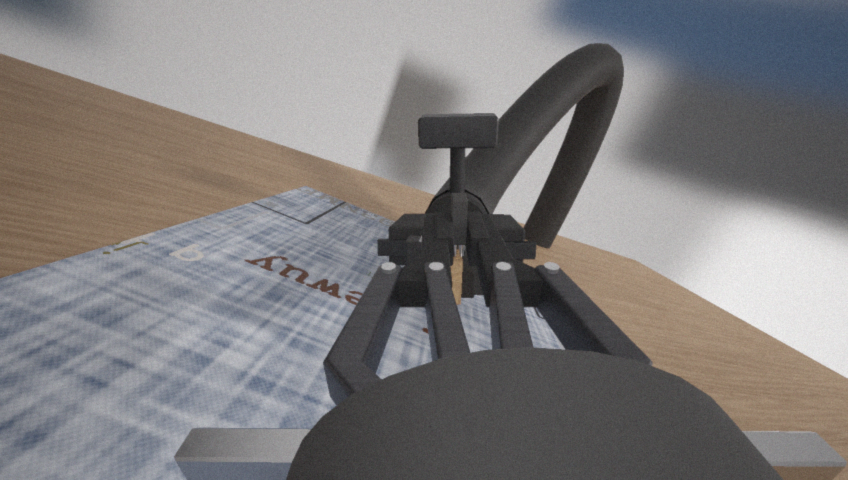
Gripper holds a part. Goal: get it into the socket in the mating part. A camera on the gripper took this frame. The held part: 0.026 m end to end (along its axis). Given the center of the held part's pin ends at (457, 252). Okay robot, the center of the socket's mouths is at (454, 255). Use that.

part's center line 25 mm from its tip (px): (459, 199)
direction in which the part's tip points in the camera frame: [0.01, 0.91, 0.42]
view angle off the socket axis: 63 deg
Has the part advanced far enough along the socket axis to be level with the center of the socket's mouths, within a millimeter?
yes
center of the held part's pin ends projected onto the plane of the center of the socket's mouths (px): (457, 253)
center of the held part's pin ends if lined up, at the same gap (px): (454, 254)
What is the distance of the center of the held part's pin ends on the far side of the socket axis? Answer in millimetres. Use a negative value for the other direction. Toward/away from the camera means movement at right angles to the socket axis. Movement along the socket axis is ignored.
2
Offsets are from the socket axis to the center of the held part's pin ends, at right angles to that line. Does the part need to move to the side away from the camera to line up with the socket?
No
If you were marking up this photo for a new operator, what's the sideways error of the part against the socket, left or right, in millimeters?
Right, 1 mm
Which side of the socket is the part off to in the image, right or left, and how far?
Right, 1 mm
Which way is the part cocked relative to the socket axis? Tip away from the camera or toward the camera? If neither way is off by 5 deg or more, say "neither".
neither
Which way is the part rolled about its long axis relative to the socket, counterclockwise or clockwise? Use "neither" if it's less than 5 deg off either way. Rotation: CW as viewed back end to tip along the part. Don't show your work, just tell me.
neither
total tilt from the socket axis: 0 deg
